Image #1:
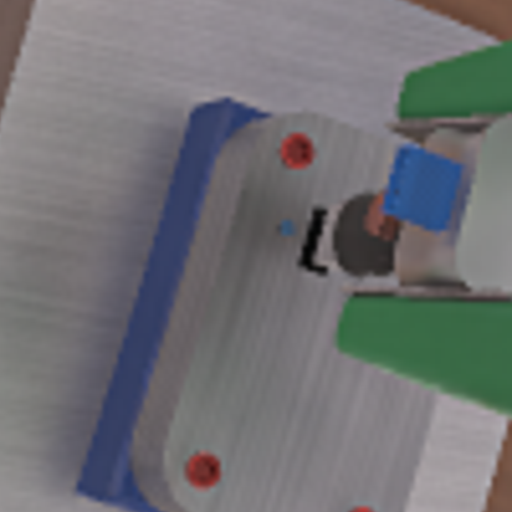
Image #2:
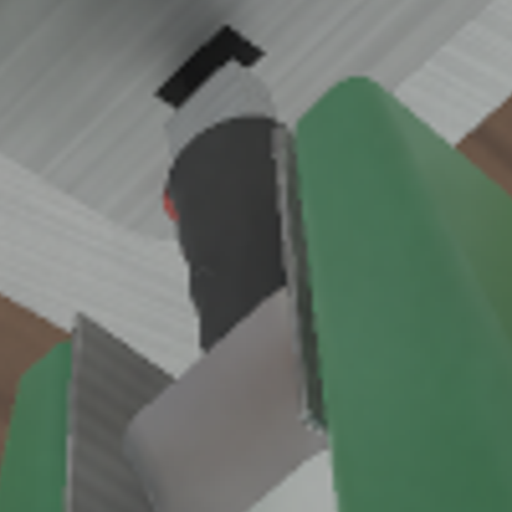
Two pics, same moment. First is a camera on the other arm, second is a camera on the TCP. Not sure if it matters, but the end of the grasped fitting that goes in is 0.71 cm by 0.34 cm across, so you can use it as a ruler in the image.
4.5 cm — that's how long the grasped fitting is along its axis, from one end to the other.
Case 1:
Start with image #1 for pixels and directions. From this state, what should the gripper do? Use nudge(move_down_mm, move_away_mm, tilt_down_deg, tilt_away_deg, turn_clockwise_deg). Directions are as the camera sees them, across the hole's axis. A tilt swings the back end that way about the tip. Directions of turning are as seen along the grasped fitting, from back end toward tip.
nudge(0.1, 0.0, 0, 0, 0)
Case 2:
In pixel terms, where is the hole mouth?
[320, 241]
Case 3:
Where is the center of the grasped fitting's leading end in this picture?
[332, 238]
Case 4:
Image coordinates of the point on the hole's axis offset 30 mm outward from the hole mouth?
[443, 227]
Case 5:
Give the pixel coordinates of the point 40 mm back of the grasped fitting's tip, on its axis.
[506, 219]
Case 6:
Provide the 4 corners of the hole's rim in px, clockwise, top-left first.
[314, 205], [342, 215], [325, 276], [297, 266]
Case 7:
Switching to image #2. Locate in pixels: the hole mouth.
[209, 73]
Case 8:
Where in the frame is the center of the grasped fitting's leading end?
[215, 101]
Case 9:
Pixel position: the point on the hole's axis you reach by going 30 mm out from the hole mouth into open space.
[280, 355]
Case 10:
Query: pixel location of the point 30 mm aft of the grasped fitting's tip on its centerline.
[288, 393]
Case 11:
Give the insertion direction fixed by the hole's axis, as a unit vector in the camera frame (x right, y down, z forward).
[-0.22, -0.69, 0.69]
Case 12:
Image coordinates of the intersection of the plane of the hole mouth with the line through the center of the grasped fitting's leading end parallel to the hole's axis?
[208, 74]
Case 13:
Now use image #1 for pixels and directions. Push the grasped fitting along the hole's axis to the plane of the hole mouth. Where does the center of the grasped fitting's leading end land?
[320, 239]
